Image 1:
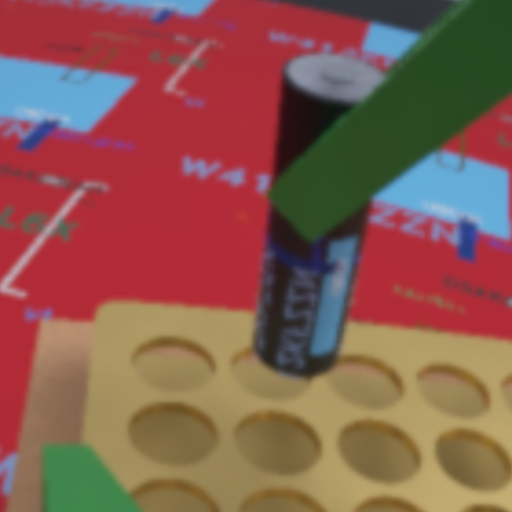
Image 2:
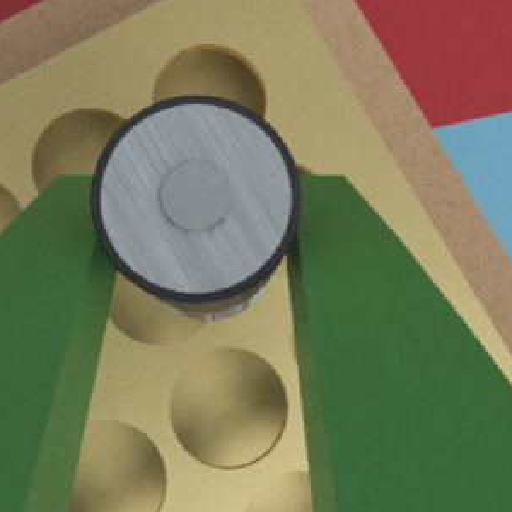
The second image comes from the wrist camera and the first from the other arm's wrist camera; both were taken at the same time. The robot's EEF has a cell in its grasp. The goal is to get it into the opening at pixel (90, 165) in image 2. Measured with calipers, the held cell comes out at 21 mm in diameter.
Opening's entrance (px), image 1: (173, 432)
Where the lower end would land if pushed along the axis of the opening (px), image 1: (278, 418)
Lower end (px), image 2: (209, 257)
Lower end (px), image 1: (296, 347)
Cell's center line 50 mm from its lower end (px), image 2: (201, 221)
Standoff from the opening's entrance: 23.0 mm

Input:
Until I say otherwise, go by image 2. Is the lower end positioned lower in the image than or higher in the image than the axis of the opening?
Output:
Lower
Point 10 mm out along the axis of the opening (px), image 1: (177, 402)

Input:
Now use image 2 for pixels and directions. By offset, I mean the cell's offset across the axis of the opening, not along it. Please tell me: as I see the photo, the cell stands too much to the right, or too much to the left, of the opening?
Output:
Too much to the right
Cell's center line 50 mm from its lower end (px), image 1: (325, 165)
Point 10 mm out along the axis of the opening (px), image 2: (89, 156)
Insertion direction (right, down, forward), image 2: [-0.10, 0.14, 0.98]

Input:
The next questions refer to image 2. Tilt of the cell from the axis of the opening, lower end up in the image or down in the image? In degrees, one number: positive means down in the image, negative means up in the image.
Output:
1
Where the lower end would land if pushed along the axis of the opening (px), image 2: (199, 266)

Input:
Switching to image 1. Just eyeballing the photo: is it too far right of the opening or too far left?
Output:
It's too far right.

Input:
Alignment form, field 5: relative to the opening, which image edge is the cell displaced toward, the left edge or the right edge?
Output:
Right edge

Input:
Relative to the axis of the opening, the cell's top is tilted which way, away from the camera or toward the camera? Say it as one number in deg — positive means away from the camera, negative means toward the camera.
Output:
-5
